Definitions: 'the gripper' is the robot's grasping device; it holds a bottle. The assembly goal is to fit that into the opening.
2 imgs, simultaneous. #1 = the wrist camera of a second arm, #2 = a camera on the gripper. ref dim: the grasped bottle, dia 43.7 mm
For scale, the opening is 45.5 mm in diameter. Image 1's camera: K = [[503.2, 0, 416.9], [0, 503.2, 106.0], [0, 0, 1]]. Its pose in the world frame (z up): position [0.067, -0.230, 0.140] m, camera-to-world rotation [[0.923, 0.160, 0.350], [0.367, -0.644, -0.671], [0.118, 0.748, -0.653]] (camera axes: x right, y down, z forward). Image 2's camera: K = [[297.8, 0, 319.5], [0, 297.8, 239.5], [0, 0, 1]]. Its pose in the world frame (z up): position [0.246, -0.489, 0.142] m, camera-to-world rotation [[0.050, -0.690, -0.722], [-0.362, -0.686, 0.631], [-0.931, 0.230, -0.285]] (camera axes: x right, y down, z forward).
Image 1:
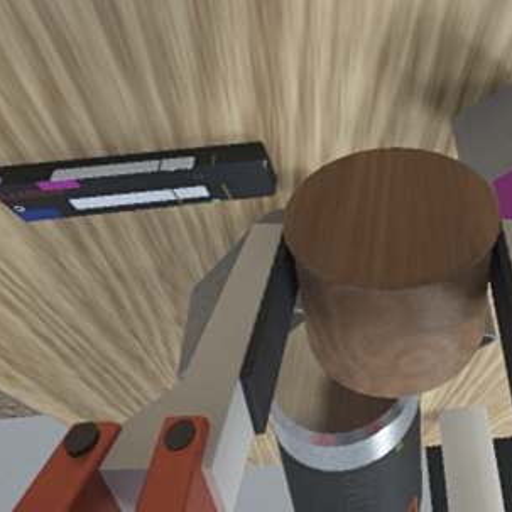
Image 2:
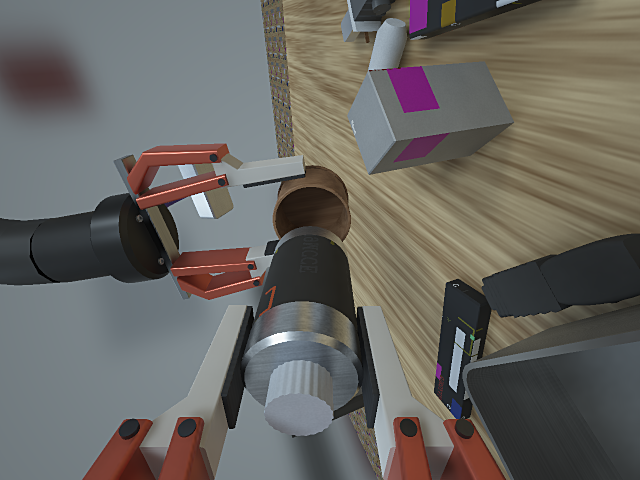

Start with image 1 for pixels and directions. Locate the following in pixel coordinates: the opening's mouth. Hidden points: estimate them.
x=396, y=312
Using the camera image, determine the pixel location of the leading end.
x=342, y=362
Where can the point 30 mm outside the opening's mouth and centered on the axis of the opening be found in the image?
x=398, y=380
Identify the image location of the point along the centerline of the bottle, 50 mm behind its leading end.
x=355, y=461
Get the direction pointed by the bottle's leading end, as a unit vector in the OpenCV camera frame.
[-0.02, -0.89, -0.45]
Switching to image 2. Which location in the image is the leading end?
x=311, y=257
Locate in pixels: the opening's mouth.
x=311, y=222
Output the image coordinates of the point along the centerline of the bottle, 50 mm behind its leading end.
x=306, y=315
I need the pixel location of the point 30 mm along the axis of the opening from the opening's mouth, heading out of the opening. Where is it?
x=310, y=245
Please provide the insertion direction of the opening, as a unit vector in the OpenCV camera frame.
[0.00, -0.48, 0.88]
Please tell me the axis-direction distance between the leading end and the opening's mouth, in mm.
16.5 mm
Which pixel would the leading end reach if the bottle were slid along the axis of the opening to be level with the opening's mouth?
x=311, y=244
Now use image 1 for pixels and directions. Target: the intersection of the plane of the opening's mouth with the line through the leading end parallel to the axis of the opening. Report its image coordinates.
x=338, y=322
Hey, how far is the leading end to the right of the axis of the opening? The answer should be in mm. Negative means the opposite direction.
-15.9
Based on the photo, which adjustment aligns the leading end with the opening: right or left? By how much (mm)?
Right, 15.9 mm
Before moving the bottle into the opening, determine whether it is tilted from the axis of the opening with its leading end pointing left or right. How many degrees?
Left, 1 deg
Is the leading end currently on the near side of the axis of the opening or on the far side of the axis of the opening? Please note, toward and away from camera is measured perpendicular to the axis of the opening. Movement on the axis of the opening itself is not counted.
Near side
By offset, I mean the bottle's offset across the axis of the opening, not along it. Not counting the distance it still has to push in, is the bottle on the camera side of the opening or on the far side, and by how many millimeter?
On the camera side, 1.1 mm.
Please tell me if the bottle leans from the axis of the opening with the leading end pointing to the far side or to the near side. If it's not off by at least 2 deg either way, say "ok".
ok
